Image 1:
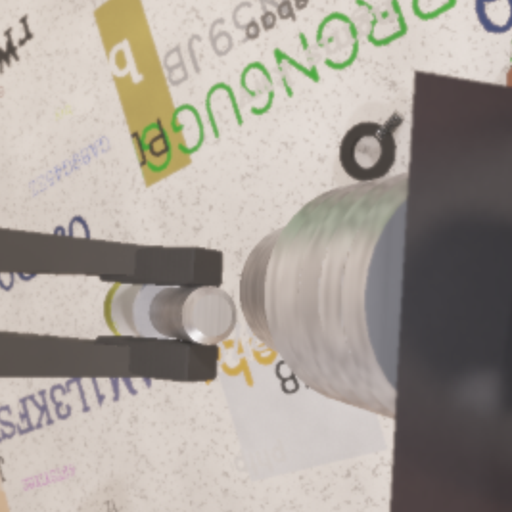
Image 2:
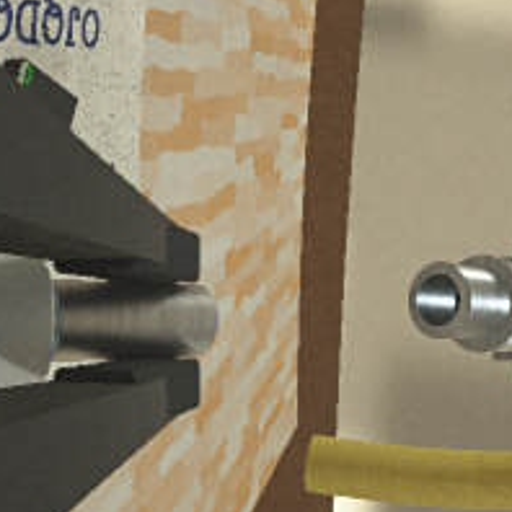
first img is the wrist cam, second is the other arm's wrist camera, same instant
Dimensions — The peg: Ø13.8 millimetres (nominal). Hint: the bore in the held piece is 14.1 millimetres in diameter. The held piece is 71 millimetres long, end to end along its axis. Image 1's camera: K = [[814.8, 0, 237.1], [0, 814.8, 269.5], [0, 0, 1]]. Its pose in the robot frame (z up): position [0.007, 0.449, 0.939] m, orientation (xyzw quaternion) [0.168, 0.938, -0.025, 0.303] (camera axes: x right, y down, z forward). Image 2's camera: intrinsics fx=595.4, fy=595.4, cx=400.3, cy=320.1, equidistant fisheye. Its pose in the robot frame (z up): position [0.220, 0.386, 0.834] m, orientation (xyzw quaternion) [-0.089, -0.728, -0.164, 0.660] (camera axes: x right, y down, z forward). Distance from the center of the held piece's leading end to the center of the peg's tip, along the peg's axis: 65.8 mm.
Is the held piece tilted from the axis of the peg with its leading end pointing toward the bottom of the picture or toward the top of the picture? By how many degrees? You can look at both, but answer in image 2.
Up, 1.2°

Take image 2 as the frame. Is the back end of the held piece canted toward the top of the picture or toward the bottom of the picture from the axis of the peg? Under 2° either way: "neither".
neither

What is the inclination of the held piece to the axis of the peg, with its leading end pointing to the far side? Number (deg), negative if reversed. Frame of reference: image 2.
0.9

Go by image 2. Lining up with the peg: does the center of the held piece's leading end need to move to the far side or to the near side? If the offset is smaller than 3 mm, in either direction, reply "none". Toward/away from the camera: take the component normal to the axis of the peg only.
Far side

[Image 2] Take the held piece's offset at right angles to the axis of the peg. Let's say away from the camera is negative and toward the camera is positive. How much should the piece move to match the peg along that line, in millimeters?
-8.3 mm

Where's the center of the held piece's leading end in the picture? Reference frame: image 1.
[300, 290]

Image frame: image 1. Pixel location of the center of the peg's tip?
[212, 315]

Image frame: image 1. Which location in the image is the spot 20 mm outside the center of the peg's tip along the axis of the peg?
[243, 318]

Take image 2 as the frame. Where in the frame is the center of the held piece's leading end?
[437, 300]

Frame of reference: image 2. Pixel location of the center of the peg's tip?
[205, 320]

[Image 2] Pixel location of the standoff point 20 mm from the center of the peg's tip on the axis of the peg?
[283, 320]

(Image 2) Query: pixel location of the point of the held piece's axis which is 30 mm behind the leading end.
[495, 304]

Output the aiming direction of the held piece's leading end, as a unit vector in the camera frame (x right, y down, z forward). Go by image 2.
[-0.64, -0.02, -0.77]

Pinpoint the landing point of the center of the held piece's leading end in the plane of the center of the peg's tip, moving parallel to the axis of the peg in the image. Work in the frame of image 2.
[230, 290]

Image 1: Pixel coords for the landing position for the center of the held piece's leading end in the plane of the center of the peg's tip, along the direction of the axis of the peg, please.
[179, 290]
